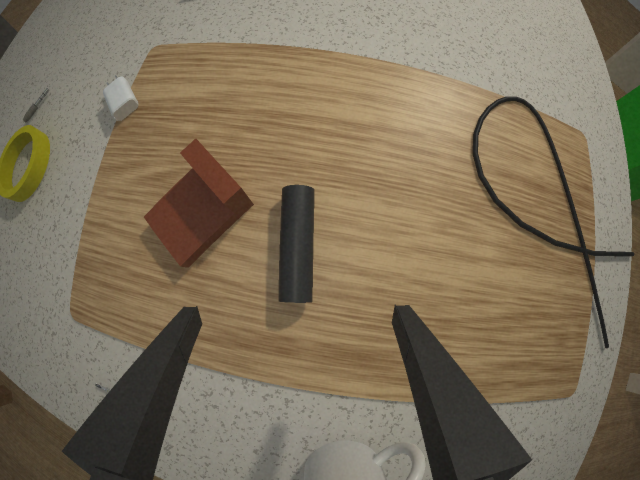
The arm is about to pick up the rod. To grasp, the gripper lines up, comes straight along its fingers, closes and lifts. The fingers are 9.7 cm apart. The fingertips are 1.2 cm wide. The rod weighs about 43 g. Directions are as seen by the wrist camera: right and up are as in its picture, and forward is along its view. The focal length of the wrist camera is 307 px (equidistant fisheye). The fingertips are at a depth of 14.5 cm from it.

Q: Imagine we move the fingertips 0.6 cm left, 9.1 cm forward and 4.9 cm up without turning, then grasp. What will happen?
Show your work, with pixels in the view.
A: Open fingertips: (234, 226) and (358, 224)
Their height above the table: 1.8 cm
Way in: clear.
The fingers overlap it by 1.5 cm from their tips.
Width at the pads: 2.5 cm
Once gripped, the pads press on it about 5° from head-on.
Weight: about 43 g
Center of mass: (296, 244)
The pads can hold that.
Answer: It's held firmly, and lifts cleanly.

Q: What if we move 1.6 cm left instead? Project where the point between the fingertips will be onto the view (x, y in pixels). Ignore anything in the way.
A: (261, 316)

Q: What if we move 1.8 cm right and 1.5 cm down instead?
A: (331, 345)
